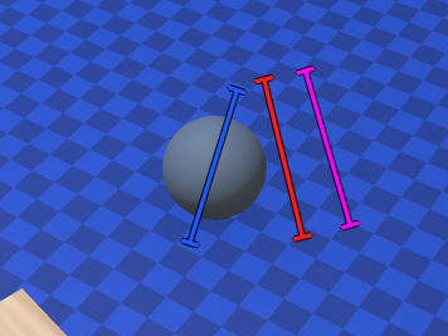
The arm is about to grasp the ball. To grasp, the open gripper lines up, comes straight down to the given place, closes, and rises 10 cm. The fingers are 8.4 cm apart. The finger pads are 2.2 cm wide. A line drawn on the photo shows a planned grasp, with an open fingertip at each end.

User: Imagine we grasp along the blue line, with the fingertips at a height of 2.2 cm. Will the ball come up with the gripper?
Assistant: Yes.
